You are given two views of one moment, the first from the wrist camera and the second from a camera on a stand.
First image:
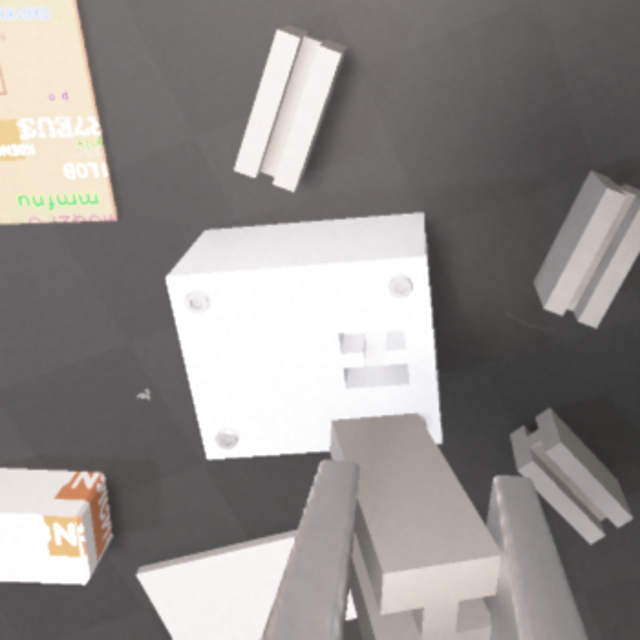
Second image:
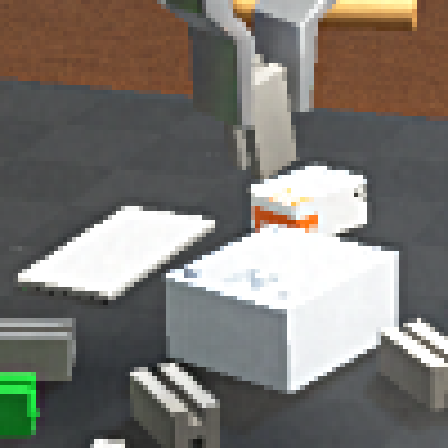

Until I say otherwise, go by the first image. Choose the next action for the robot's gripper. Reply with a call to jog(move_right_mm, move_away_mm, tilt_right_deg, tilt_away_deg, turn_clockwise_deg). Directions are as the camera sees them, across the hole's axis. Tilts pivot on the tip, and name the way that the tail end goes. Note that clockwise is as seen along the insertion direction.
jog(-1.3, 7.7, -16, 10, -10)
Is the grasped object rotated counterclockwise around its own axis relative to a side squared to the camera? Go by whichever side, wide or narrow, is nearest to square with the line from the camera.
no
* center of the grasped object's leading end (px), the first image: (372, 456)
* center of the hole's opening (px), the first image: (374, 358)
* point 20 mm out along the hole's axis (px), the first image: (367, 421)
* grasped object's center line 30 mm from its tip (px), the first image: (438, 617)
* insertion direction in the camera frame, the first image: [0.01, -0.32, 0.95]
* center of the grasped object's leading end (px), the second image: (263, 161)
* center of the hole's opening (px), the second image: (252, 279)
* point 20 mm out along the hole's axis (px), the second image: (250, 213)
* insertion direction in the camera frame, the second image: [0.02, 0.93, 0.36]
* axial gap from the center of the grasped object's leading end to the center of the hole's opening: 38 mm
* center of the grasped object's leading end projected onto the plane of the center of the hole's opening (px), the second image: (267, 287)
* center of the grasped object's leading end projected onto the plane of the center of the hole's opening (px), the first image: (383, 326)
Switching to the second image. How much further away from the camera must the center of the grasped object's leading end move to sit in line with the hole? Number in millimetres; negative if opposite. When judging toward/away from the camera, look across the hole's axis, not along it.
7
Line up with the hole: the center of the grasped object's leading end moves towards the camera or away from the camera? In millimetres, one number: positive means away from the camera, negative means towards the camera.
7
